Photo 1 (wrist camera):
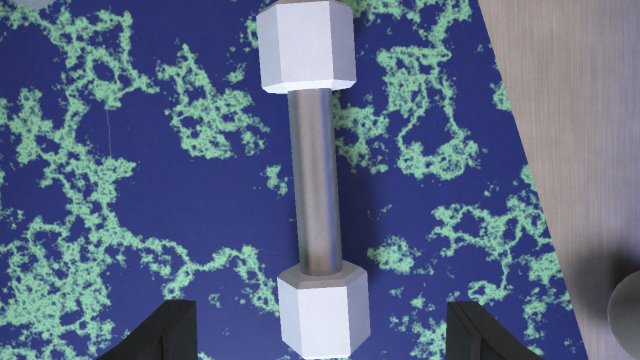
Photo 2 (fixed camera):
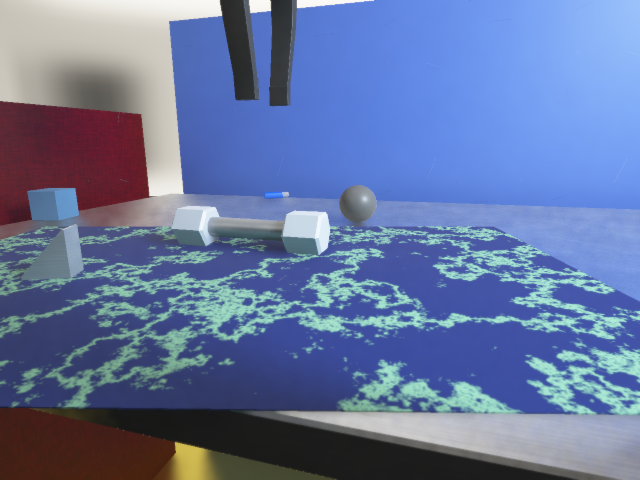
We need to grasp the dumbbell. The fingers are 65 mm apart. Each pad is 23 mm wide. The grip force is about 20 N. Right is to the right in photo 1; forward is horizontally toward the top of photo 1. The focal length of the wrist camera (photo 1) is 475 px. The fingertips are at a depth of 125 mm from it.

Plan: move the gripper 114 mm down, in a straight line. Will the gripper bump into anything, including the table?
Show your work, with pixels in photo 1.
Path of the gripper's tip: (321, 342) to (321, 237)
Height above the table: 164 mm to 50 mm
Nothing is in the way.
Answer: No
